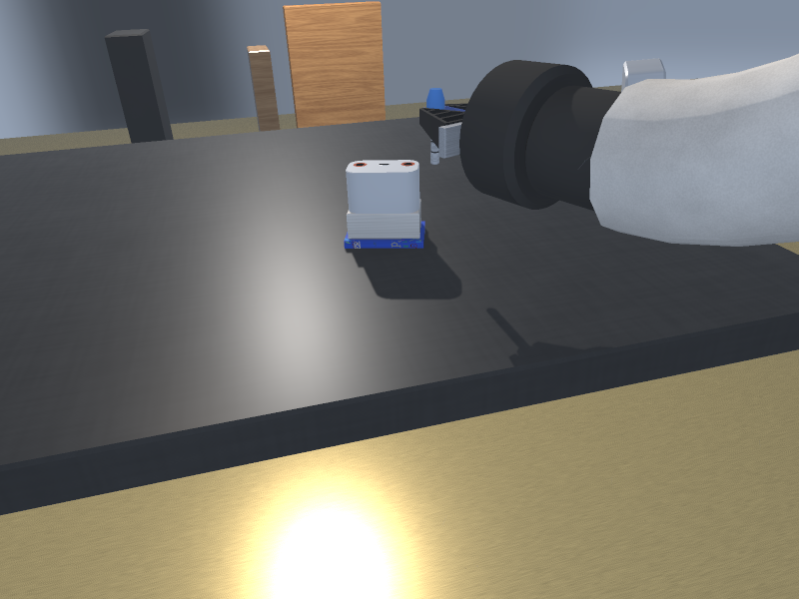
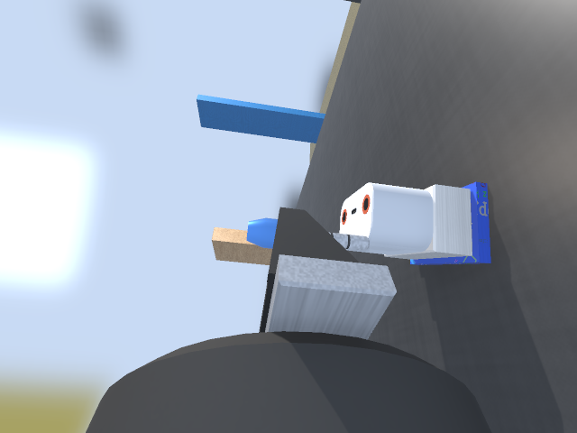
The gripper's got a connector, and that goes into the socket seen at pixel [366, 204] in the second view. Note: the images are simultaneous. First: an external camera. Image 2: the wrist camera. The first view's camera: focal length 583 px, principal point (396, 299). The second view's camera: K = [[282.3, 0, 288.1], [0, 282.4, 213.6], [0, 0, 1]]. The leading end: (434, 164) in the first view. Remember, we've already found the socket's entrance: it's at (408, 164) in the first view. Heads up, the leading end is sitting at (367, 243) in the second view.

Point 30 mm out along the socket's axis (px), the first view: (407, 124)
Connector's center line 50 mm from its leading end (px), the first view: (435, 93)
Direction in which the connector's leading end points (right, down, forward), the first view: [0.02, 0.87, 0.49]
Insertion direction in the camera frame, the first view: [0.03, 0.87, 0.49]
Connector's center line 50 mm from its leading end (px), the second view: (254, 231)
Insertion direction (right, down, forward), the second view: [0.99, 0.12, 0.09]
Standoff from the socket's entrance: 6.7 mm
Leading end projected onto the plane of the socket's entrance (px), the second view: (382, 245)
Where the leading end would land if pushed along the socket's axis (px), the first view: (434, 172)
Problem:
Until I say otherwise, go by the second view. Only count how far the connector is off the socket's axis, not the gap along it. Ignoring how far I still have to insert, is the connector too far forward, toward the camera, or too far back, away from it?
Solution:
It's too far forward.
